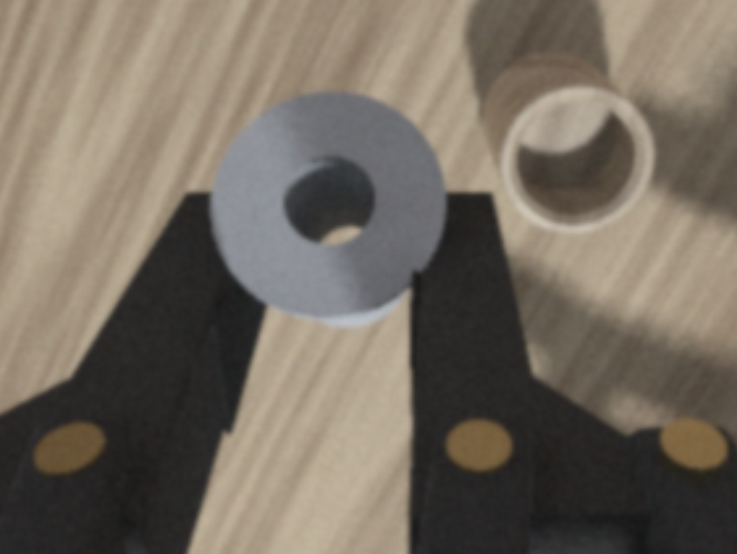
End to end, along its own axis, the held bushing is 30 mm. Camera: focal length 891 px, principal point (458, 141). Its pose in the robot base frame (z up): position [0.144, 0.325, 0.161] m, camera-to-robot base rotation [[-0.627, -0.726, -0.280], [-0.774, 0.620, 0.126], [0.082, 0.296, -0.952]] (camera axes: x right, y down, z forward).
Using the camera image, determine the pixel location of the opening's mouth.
(577, 161)
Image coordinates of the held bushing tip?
(349, 261)
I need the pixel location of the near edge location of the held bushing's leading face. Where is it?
(329, 201)
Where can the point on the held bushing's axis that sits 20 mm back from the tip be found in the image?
(337, 224)
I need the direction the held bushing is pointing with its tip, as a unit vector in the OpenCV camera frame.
[-0.05, 0.33, 0.94]
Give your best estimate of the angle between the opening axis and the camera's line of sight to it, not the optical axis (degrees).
22
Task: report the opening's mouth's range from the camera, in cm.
14.8 cm
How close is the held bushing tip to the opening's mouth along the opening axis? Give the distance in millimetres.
30 mm
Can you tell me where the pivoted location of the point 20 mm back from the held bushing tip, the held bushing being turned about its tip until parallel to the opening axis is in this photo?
(343, 339)
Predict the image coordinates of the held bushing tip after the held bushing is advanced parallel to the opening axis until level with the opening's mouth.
(355, 182)
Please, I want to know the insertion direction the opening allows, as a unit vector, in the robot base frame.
[0.00, 0.00, -1.00]
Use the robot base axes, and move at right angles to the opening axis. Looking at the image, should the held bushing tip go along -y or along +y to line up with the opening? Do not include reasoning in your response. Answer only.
-y
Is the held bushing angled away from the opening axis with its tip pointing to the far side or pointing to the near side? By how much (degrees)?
36° to the far side
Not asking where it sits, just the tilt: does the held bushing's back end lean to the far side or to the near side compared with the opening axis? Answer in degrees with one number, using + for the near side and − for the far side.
36
